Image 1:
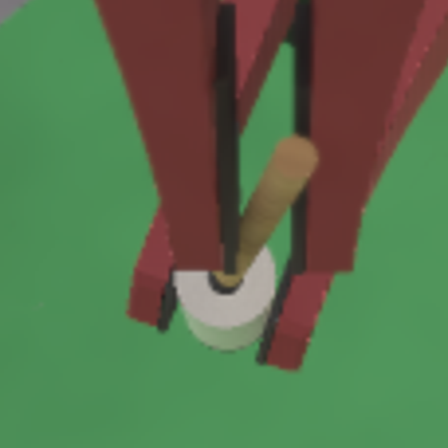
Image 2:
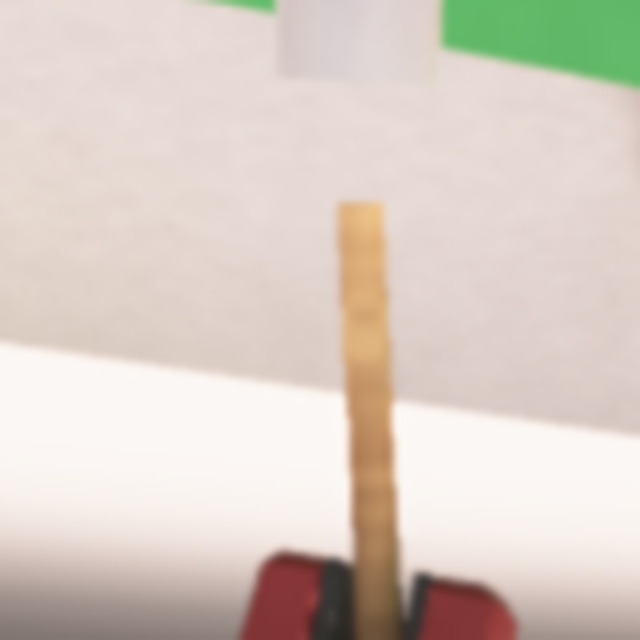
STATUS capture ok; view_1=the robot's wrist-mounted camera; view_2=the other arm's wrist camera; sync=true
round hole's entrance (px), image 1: x=225, y=276
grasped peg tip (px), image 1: x=229, y=271
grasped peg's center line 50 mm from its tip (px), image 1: x=272, y=196
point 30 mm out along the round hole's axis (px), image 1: x=222, y=240
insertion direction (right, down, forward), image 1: [-0.01, 0.28, 0.96]
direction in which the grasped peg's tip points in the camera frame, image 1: [-0.12, 0.28, 0.95]
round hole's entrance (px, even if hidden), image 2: x=354, y=80
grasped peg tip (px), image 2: x=359, y=202
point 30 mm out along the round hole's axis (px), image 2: x=337, y=413
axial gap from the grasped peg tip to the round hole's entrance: 0.011 m
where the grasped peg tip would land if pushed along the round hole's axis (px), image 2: x=366, y=80
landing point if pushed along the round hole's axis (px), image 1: x=230, y=283
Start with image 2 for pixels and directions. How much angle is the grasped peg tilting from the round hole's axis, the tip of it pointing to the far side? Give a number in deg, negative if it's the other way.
2.2
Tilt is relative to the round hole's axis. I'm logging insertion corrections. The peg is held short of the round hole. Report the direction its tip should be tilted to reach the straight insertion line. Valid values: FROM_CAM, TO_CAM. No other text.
TO_CAM
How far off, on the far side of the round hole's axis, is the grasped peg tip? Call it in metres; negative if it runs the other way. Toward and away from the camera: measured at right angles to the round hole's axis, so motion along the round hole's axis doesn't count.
0.001
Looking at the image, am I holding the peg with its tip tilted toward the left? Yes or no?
Yes
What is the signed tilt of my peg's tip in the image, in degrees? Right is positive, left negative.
-5.9°
